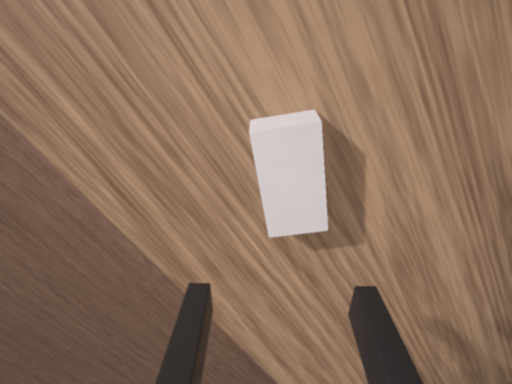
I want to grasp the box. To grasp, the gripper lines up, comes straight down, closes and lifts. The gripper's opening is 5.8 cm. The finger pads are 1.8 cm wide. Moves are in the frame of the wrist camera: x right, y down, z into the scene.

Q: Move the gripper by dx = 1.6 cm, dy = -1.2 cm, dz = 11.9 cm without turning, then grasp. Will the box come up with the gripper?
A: No.

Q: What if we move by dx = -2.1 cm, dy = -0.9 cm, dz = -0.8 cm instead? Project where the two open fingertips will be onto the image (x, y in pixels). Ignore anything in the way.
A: [153, 281] and [302, 284]

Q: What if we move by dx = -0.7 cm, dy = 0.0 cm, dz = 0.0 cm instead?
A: [195, 298] and [335, 300]
